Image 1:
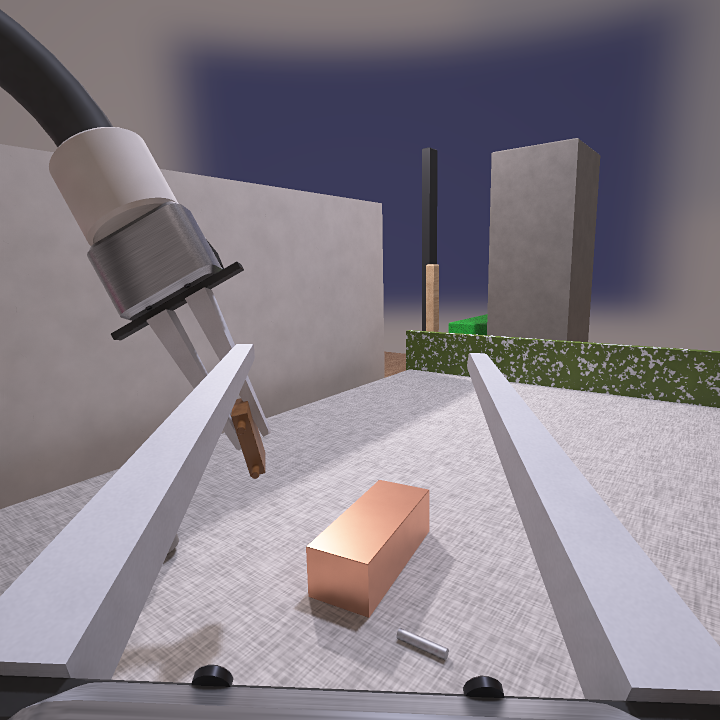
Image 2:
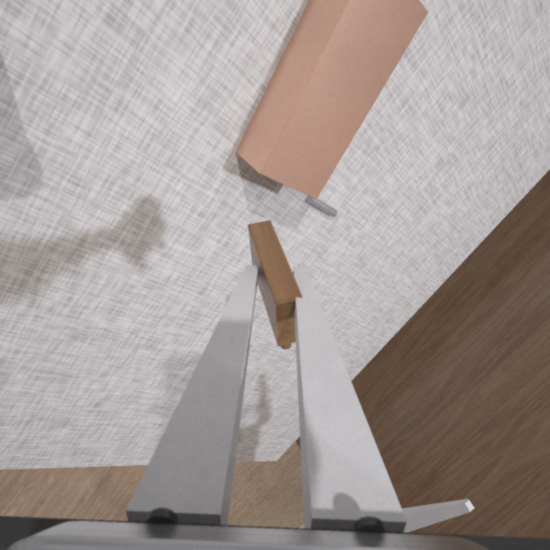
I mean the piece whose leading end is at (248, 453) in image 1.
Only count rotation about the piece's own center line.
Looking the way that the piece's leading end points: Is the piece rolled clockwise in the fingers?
no
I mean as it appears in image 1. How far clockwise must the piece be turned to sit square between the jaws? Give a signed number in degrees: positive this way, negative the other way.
-17
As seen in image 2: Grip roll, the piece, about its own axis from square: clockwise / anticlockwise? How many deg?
anticlockwise, 17°
